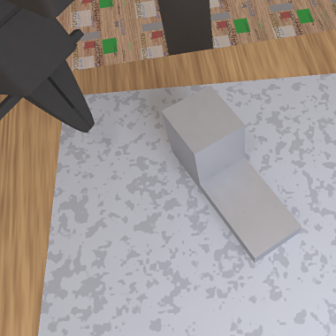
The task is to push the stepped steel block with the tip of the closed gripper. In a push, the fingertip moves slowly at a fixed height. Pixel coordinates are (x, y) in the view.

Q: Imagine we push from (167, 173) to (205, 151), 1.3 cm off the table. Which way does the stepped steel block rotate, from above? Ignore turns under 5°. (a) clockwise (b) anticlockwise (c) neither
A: a
